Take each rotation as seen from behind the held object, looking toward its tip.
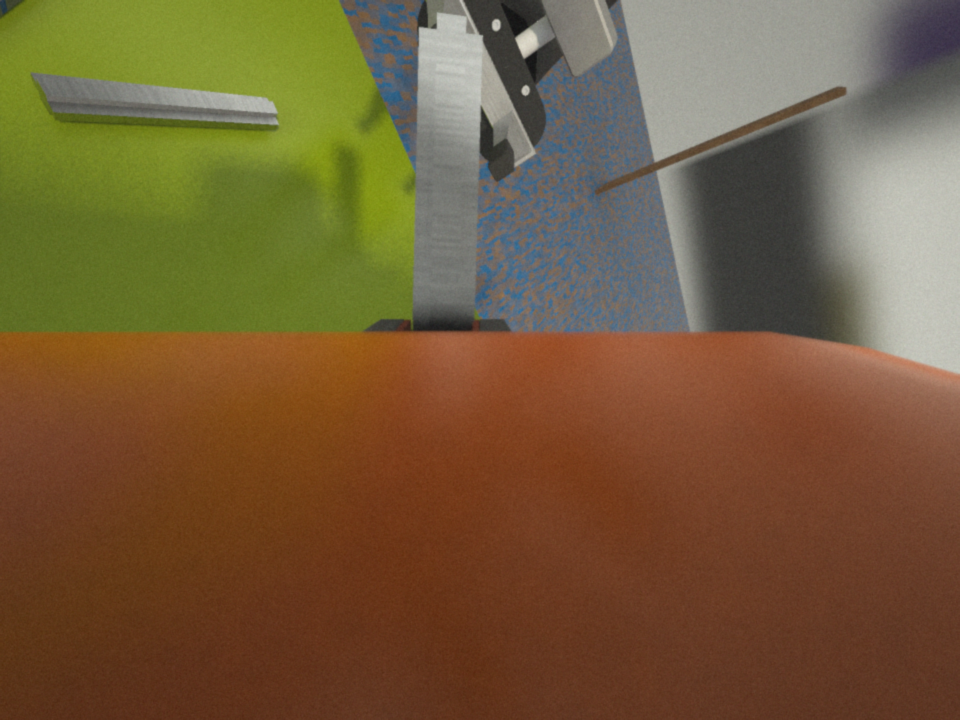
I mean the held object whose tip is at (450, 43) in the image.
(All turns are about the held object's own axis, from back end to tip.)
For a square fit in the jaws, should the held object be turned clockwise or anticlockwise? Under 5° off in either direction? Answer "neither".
Anticlockwise

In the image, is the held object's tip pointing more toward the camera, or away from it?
Away
